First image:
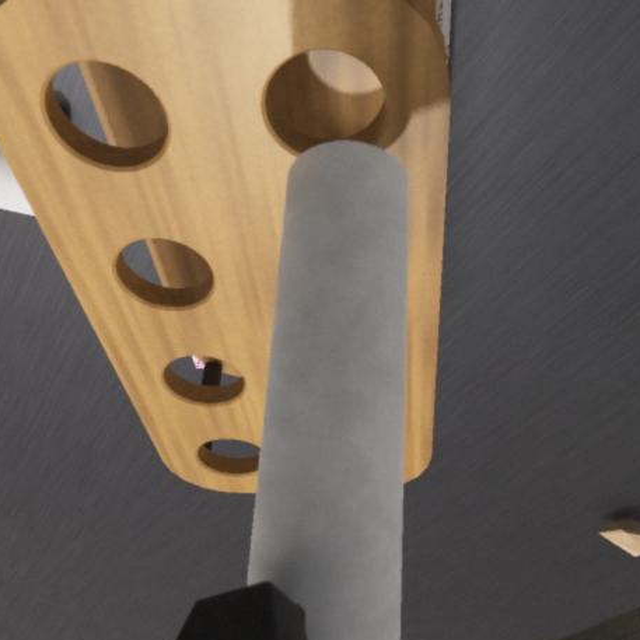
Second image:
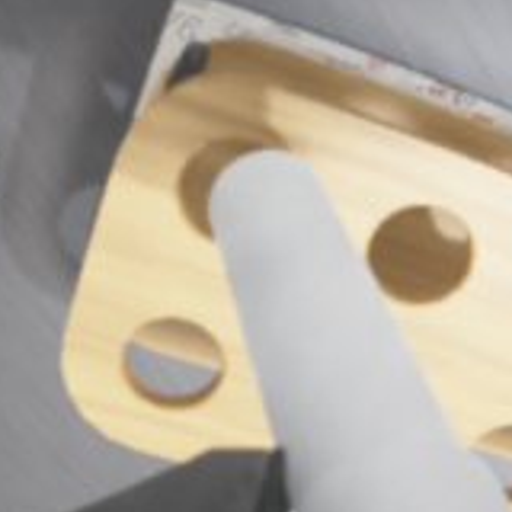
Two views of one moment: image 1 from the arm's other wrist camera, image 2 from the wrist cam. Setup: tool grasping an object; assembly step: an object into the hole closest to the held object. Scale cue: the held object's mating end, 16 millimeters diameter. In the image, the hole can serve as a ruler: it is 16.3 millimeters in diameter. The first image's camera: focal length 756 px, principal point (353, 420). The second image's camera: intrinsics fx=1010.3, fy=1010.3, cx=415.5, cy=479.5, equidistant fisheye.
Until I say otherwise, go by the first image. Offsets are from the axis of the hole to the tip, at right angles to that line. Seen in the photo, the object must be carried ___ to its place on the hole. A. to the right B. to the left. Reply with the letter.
B
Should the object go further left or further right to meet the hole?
left
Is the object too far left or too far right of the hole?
right
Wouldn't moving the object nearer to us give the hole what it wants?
Yes
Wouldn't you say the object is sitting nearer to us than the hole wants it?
No
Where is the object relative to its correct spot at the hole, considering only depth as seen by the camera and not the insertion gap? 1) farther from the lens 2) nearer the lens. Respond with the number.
1
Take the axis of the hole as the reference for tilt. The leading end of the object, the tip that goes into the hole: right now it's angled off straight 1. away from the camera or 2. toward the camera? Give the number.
2
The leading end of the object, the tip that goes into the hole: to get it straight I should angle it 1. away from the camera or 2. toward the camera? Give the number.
1
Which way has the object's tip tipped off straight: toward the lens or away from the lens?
Toward the lens, by 11°.
